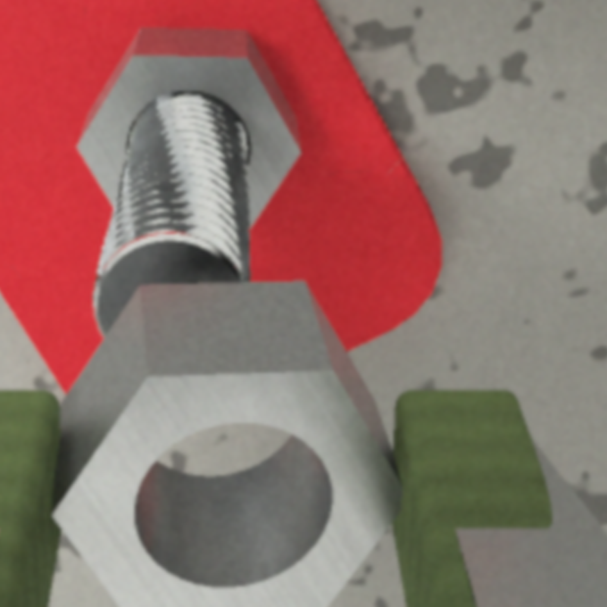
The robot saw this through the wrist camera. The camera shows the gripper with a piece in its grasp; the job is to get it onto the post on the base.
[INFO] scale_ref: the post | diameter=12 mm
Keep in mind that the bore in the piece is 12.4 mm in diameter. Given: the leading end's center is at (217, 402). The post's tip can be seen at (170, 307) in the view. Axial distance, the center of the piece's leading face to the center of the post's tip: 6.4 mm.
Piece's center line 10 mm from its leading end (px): (233, 504)
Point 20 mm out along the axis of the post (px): (151, 479)
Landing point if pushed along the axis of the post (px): (218, 353)
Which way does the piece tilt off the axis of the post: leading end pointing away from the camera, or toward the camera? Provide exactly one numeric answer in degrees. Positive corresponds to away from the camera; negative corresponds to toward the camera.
-3.9
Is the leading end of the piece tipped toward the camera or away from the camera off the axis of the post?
Toward
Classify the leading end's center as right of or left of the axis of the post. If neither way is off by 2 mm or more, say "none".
Right
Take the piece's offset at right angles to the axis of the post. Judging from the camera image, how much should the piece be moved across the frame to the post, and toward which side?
3.8 mm toward the left
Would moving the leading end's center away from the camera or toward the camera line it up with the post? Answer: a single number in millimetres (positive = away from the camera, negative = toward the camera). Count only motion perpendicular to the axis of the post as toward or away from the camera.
-3.4
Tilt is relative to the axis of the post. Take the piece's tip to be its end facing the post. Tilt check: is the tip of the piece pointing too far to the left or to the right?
left
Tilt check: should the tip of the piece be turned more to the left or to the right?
right
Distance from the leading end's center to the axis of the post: 5.1 mm
